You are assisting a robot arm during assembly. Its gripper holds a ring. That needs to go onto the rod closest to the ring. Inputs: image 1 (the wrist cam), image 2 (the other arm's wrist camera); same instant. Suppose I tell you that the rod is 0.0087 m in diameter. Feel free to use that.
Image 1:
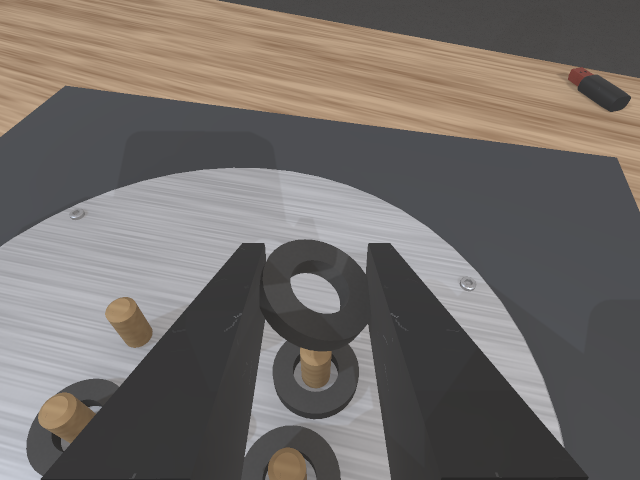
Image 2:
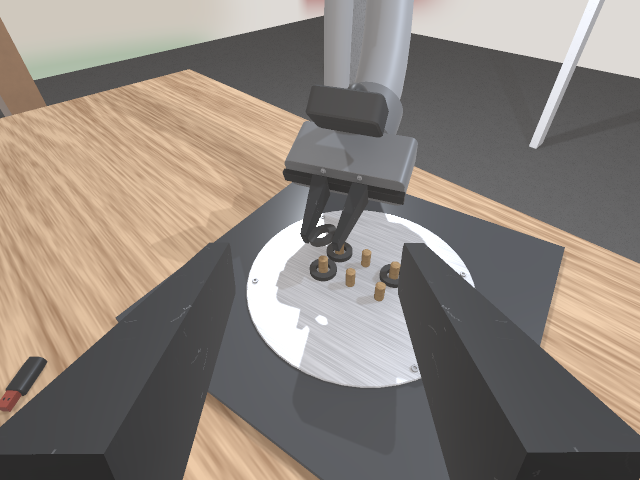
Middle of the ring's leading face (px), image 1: [312, 298]
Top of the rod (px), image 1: [315, 348]
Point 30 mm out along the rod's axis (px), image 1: [315, 284]
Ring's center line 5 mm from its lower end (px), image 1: [320, 286]
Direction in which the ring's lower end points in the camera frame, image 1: [-0.36, 0.62, 0.70]
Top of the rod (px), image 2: [323, 257]
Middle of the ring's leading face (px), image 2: [323, 237]
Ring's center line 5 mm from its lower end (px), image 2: [321, 233]
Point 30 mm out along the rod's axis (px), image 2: [322, 232]
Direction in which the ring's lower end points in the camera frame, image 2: [0.34, 0.77, 0.54]
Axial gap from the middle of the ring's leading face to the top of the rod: 24.8 mm
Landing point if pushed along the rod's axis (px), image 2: [323, 257]
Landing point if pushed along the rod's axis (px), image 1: [312, 348]

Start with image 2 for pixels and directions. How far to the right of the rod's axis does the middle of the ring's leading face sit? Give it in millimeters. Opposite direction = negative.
0.7

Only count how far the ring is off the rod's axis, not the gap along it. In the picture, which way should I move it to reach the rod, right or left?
left

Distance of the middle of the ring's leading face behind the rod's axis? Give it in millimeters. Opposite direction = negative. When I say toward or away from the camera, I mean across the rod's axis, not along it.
-0.3

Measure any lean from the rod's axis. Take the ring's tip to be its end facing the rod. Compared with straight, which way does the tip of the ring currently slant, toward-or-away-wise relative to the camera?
Toward the camera

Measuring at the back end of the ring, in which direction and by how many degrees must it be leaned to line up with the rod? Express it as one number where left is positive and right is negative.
-19°

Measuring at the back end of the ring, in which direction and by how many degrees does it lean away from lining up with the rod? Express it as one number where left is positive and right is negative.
+19°
